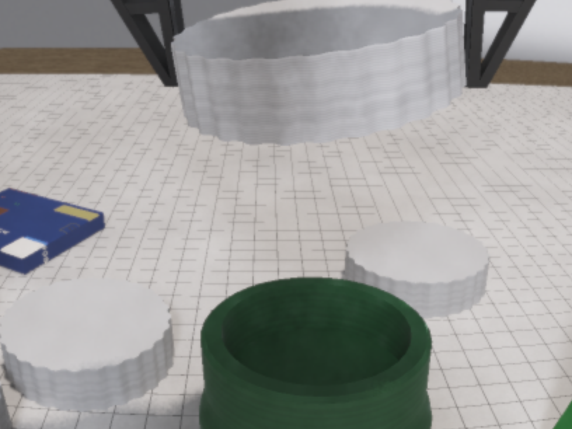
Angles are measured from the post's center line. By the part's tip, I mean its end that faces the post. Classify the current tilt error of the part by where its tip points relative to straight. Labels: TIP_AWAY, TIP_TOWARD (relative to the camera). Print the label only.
TIP_AWAY

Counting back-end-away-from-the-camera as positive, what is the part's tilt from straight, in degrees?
-5 degrees

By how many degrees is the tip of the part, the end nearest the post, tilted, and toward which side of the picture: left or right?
9° to the right

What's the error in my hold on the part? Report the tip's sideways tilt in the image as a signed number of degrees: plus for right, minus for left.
9°

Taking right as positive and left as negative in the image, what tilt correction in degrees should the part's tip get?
-9°

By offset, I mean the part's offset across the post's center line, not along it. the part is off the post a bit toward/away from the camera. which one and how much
away, 4.2 mm
